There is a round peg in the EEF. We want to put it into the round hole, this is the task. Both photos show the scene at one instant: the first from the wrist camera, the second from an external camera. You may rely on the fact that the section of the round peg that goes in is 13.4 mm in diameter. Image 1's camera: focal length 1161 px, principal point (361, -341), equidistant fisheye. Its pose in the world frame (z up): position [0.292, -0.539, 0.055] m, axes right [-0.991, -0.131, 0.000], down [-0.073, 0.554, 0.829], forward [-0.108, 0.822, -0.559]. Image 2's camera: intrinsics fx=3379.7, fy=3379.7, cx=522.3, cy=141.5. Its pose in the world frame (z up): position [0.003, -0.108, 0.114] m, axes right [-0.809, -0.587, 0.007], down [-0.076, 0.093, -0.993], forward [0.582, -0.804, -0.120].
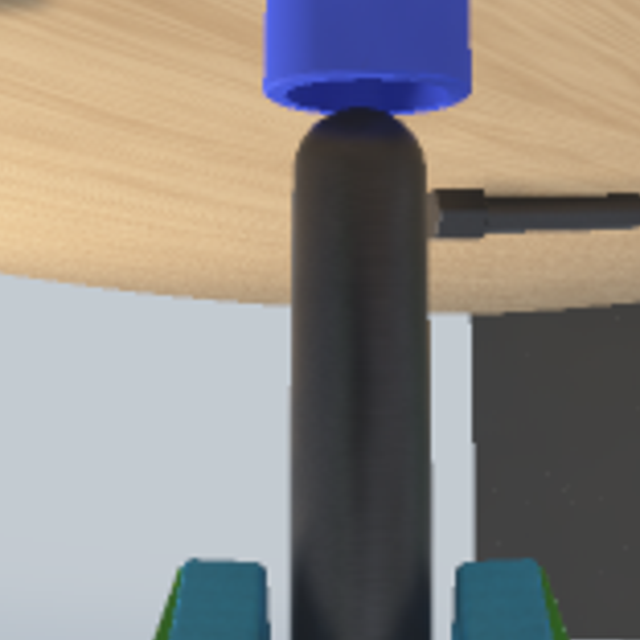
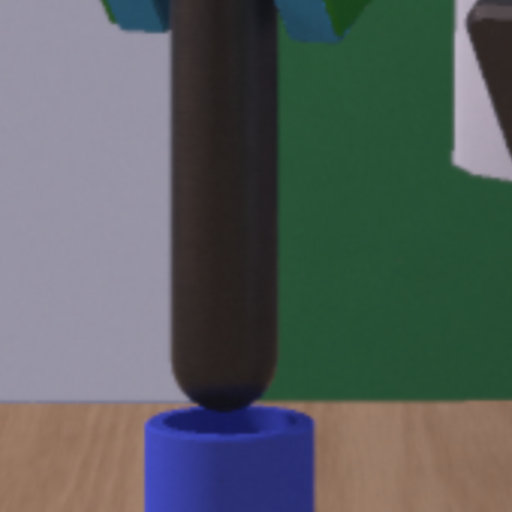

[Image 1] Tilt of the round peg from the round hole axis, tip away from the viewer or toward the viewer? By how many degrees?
0 degrees
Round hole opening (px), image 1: (367, 97)
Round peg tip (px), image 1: (359, 109)
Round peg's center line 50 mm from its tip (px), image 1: (361, 594)
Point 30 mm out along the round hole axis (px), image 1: (368, 388)
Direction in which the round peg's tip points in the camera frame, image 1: [0.00, -0.83, 0.56]
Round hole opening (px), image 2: (230, 420)
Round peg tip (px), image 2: (224, 410)
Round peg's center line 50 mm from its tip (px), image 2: (224, 10)
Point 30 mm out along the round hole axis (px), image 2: (229, 182)
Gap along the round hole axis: 1 mm
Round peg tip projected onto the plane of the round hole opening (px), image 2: (224, 420)
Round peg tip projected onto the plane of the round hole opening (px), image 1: (359, 97)
